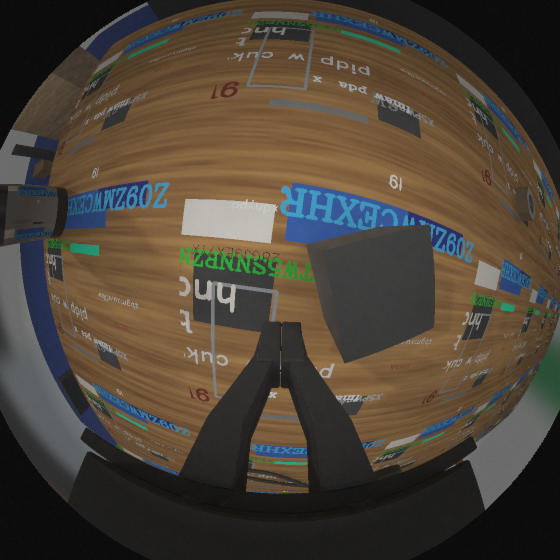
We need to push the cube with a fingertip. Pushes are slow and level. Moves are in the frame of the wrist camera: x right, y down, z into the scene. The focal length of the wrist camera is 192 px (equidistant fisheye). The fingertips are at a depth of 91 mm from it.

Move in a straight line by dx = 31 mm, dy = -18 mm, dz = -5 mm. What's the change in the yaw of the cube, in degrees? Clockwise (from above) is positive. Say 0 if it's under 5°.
0

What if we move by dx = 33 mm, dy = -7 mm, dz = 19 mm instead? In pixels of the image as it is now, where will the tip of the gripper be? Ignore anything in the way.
[336, 315]

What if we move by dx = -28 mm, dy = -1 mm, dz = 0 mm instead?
[224, 333]
